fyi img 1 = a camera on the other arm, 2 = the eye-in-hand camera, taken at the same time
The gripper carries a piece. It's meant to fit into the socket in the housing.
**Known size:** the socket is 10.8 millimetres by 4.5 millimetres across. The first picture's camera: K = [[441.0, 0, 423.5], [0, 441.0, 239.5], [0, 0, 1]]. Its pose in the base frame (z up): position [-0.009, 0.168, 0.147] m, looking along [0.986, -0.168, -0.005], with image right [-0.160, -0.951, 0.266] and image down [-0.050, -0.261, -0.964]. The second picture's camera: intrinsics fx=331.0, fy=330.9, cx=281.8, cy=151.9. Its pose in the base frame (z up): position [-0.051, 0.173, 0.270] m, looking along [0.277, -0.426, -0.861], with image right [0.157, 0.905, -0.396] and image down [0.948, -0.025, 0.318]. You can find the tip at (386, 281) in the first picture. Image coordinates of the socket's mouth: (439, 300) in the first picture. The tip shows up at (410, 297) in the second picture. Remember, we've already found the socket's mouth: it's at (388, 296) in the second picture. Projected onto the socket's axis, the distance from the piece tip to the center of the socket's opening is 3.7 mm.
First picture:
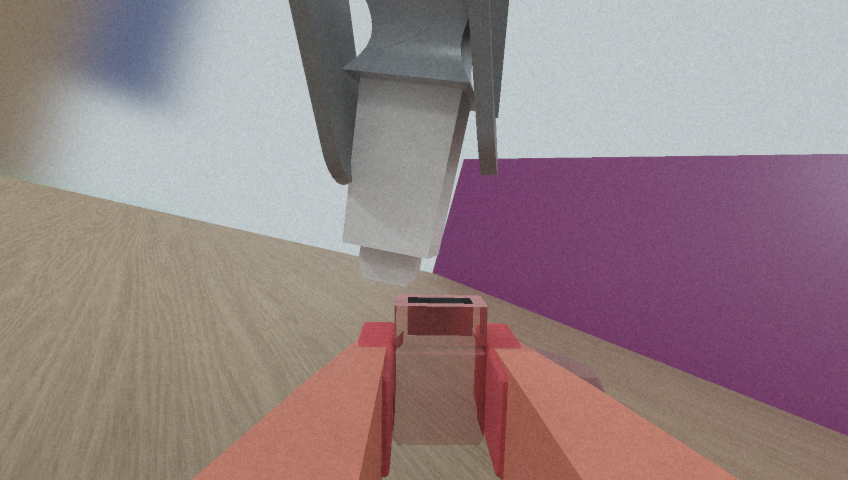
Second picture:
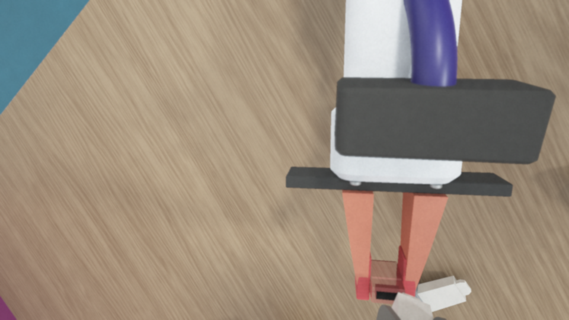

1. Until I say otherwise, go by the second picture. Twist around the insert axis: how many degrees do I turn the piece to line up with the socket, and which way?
15°, counterclockwise
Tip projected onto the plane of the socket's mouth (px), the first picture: (386, 303)
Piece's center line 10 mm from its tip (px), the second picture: (411, 313)

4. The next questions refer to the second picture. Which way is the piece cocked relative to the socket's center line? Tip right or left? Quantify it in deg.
Right, 8°

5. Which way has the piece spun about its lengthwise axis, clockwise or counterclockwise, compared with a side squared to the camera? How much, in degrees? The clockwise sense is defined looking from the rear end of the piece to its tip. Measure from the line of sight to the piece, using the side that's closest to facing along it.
Clockwise, 23°
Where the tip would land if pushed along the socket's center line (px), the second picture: (408, 292)
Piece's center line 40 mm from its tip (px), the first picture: (428, 29)
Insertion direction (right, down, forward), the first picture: [-0.02, 1.00, 0.08]
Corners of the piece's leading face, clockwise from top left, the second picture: (403, 292), (419, 298), (417, 302), (401, 296)
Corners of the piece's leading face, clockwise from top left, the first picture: (363, 278), (368, 276), (409, 285), (405, 287)
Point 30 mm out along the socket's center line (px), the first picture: (444, 120)

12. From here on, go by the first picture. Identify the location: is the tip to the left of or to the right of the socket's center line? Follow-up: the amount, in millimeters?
Left, 8.9 mm

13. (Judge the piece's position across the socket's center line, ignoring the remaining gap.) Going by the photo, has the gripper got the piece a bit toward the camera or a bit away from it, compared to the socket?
A bit toward the camera, 3.1 mm.

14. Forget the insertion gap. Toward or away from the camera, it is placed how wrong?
Too much toward the camera
